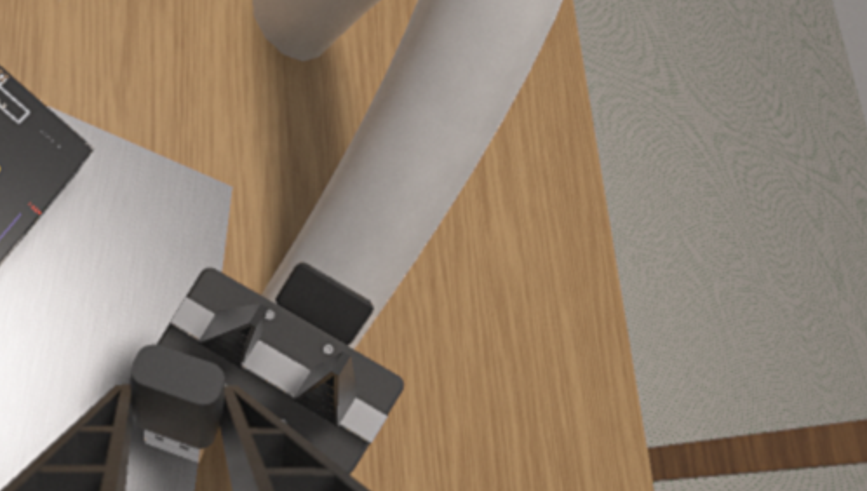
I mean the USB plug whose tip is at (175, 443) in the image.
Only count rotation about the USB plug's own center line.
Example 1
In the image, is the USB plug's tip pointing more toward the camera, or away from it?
away
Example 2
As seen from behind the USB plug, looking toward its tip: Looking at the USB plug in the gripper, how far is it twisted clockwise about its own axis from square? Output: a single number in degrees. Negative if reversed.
21
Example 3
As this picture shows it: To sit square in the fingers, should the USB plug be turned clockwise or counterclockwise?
counterclockwise
